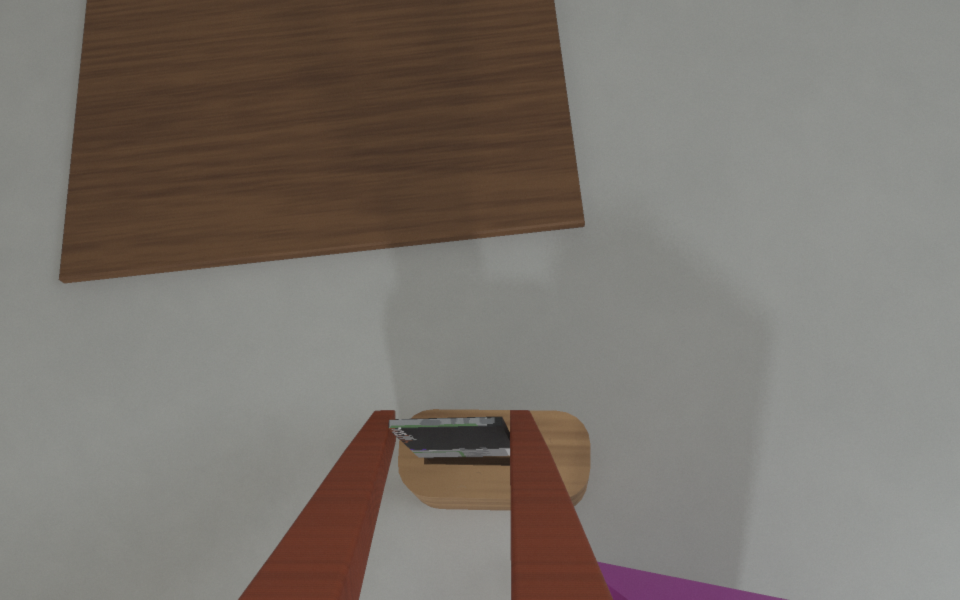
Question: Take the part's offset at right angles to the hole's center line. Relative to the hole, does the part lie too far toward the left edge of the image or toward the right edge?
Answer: It lies too far toward the left edge.

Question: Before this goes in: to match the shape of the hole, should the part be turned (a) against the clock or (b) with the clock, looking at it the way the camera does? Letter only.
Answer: b

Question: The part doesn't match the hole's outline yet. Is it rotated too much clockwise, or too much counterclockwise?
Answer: It's rotated too much counterclockwise.

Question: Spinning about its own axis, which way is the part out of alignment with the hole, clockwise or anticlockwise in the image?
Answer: It's out anticlockwise.

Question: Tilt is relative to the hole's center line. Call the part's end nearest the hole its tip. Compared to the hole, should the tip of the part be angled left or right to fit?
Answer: Left.

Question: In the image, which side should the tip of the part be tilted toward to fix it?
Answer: Left

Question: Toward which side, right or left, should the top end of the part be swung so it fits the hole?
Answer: right

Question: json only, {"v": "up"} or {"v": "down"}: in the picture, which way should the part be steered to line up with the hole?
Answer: {"v": "down"}

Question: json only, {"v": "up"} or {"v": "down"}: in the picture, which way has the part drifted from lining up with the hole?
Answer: {"v": "up"}

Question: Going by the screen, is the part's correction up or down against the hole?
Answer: The correction is down on the screen.
